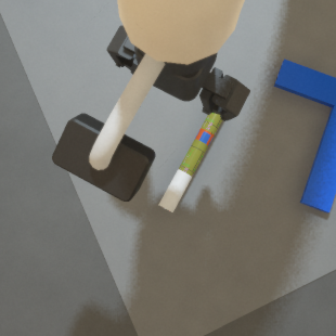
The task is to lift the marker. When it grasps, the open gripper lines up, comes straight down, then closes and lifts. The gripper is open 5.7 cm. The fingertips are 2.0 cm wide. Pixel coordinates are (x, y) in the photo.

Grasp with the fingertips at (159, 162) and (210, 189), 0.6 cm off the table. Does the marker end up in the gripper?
Yes.
